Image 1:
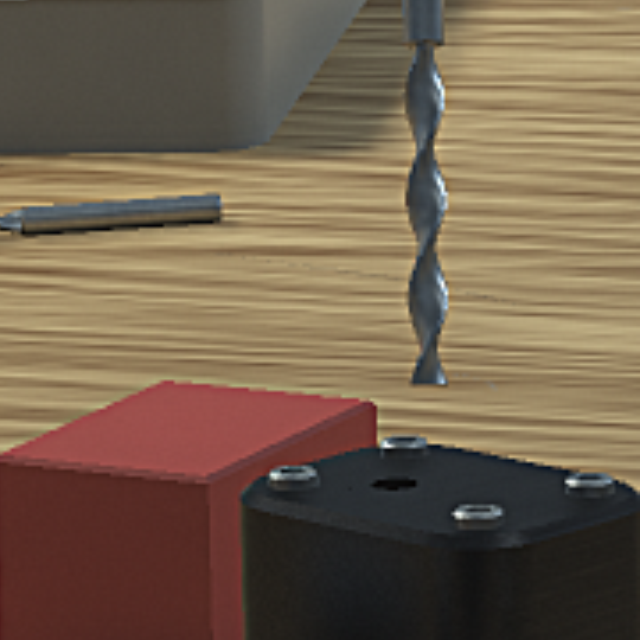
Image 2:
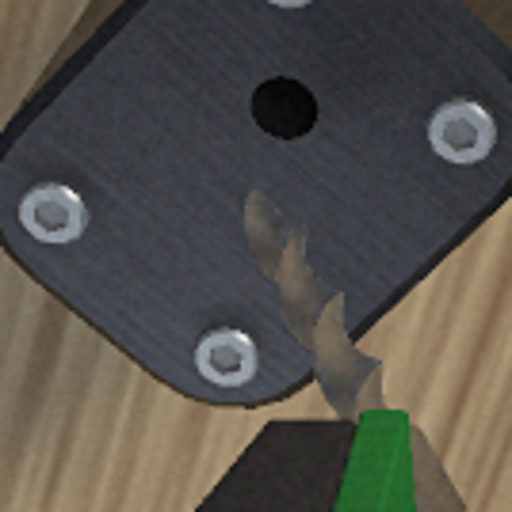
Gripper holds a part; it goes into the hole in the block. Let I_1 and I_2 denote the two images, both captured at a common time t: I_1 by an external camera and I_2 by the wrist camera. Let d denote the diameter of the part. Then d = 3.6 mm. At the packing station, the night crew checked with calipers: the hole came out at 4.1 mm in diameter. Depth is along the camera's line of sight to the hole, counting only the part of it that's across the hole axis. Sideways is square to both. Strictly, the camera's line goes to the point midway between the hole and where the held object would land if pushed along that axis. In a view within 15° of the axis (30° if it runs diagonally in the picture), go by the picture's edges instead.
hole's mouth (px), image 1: [394, 484]
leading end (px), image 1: [429, 384]
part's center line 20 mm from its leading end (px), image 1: [425, 158]
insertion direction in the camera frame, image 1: [0.08, 0.96, 0.28]
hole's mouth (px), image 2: [284, 108]
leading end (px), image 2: [265, 214]
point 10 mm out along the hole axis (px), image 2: [257, 171]
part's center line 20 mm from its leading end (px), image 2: [344, 361]
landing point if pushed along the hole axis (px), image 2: [288, 156]
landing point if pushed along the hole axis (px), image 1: [431, 482]
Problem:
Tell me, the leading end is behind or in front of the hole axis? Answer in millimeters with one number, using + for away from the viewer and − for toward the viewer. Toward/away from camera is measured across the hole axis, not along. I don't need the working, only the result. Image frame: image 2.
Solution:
2.9
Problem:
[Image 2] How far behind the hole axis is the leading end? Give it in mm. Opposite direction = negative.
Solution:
2.9
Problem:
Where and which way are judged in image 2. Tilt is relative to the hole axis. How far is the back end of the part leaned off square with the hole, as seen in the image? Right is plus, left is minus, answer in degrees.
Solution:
19°
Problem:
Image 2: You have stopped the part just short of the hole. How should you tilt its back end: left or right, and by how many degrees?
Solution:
Left, 19°
